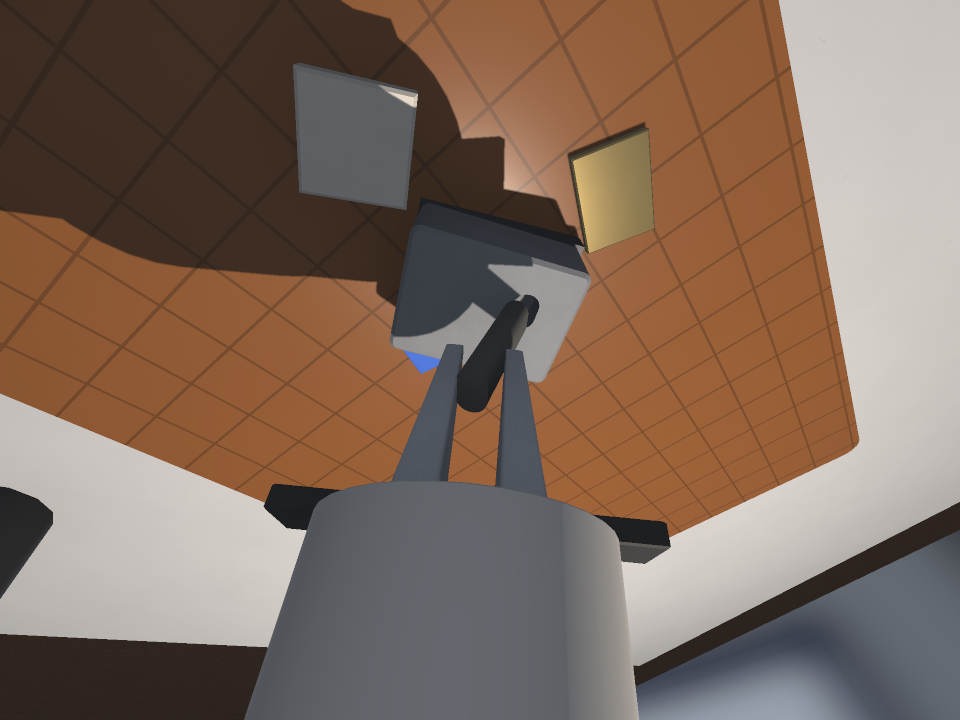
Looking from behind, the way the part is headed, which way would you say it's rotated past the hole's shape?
Counterclockwise.
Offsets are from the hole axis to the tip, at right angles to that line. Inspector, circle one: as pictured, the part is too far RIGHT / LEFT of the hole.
Left
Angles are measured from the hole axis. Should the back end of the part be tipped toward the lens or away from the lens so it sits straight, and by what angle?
Away from the lens, 7°
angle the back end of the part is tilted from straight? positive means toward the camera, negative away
+7°
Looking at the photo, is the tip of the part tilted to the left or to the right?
To the right.
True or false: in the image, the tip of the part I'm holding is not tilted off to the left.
True
